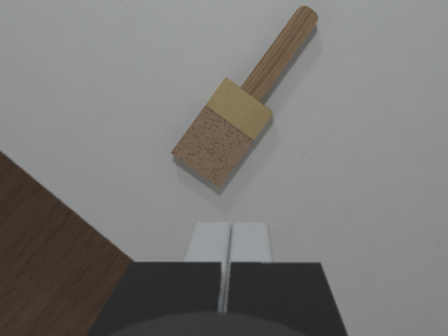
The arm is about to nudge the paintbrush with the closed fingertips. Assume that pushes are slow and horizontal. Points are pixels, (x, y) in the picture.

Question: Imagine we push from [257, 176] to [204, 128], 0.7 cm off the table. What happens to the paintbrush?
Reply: It slides, and turns clockwise by about 30° (seen from above).
